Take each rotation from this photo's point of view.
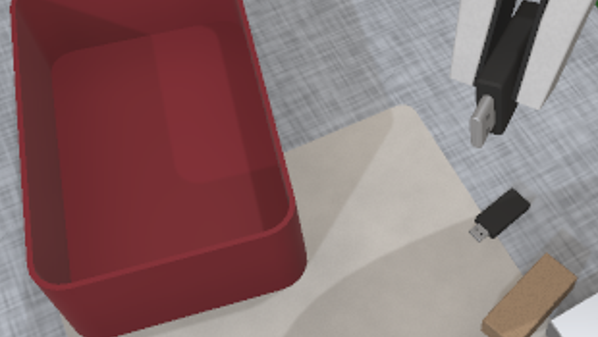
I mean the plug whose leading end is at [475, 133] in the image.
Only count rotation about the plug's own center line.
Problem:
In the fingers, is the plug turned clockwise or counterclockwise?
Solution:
counterclockwise
